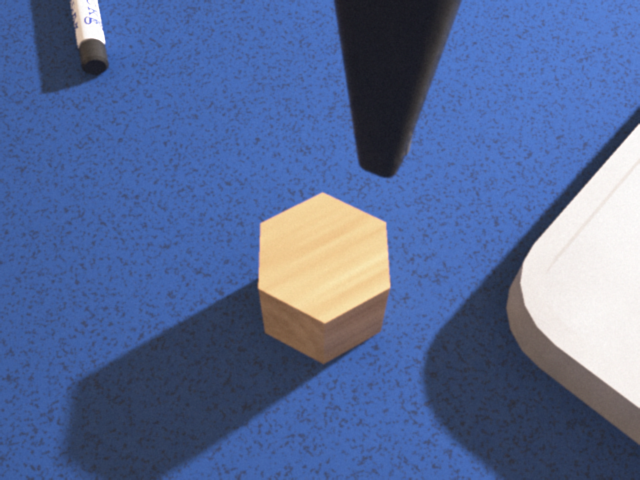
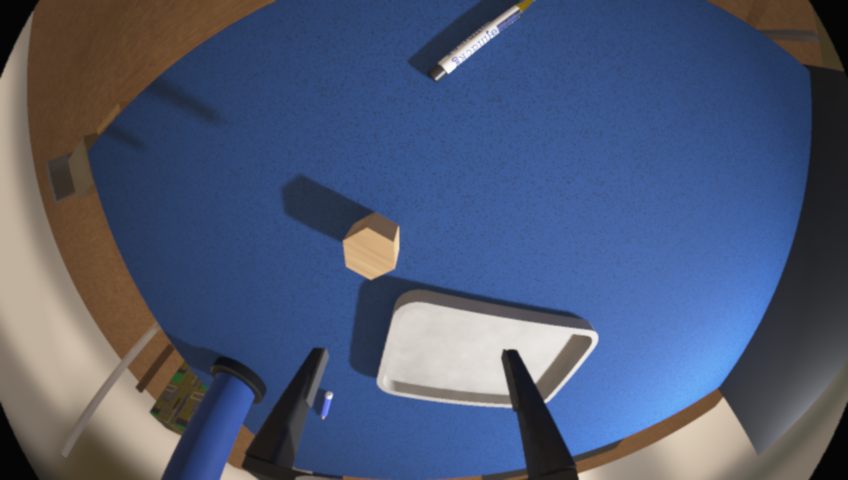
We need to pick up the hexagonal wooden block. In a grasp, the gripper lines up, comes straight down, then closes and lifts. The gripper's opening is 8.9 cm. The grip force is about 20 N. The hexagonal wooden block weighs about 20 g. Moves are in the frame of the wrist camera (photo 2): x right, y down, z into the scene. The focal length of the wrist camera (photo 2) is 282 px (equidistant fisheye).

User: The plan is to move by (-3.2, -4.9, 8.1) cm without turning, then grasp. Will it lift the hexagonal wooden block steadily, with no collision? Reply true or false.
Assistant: true

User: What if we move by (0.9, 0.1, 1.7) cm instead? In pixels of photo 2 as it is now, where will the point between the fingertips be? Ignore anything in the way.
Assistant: (430, 346)

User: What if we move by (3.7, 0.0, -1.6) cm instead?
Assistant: (494, 367)

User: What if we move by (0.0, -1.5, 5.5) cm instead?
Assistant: (415, 303)

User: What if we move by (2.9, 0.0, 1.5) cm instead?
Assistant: (466, 344)
